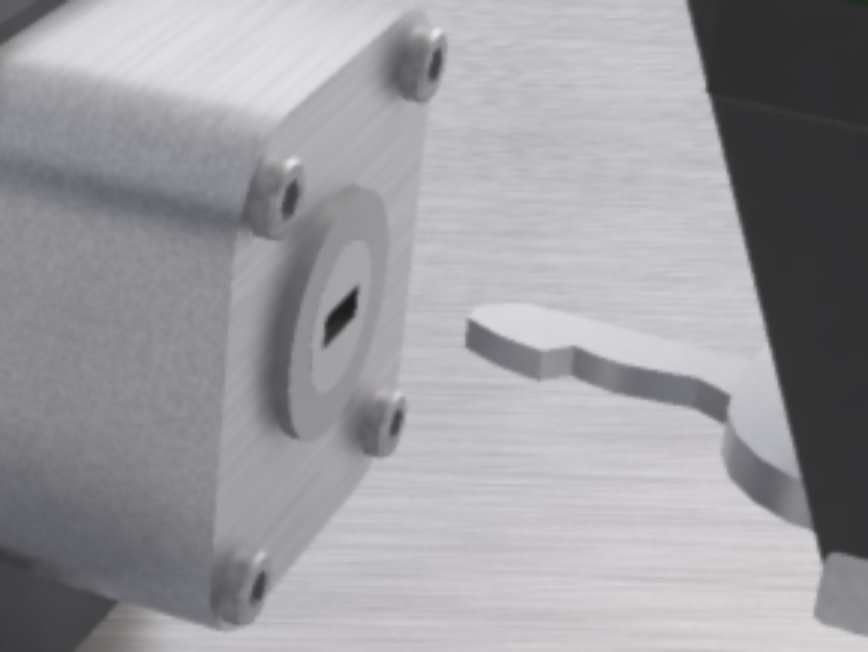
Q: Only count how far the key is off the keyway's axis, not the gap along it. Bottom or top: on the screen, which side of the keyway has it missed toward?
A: top

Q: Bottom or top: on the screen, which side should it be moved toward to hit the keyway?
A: bottom
